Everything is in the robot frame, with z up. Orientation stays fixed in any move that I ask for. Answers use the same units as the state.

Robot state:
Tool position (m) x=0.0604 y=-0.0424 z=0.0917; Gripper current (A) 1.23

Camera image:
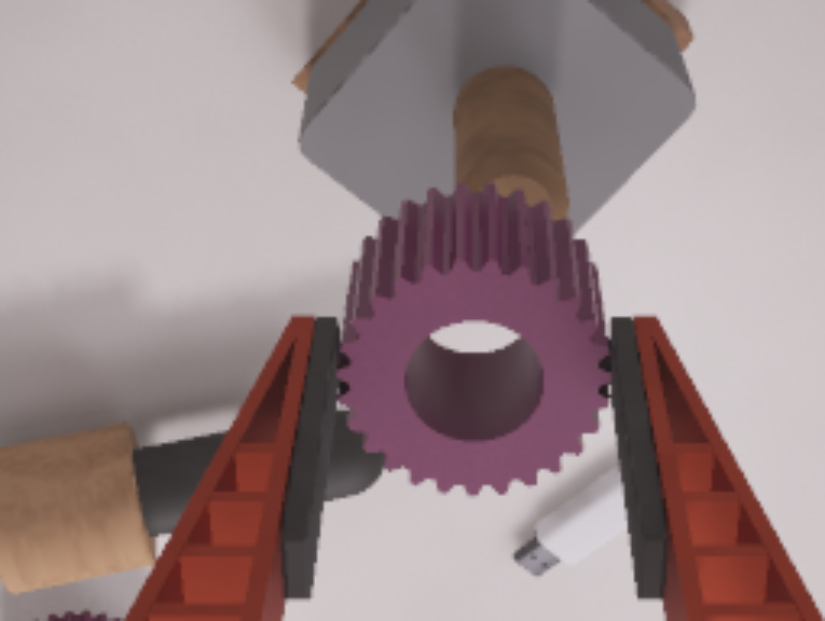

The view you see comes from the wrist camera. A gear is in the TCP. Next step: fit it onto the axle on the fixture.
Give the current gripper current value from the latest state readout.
1.23 A
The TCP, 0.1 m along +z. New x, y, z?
x=0.0604 y=-0.0424 z=0.1917
